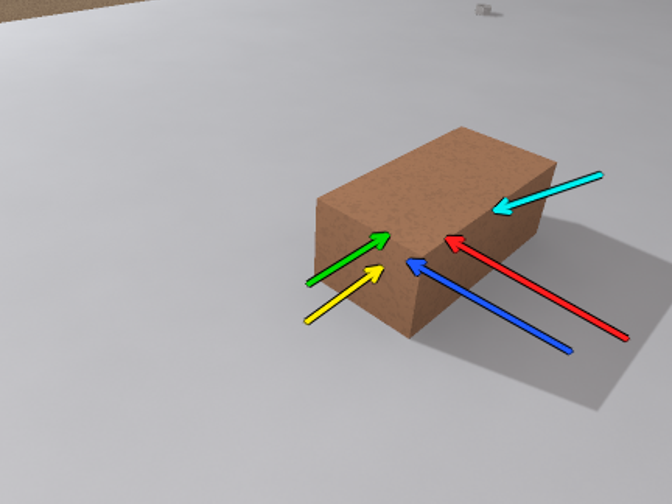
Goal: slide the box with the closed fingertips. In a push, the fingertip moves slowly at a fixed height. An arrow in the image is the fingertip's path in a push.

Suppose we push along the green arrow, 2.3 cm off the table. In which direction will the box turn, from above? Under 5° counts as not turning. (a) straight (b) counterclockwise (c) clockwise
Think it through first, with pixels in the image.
The push goes from (308, 283) to (386, 235).
In the image, it goes mostly right.
The center of mass is at (438, 218). Projected to the push's height, it's at (442, 200).
The push's line passes through the center of mass.
Pushing right, through the center of mass, slides it with almost no turn.
Answer: a
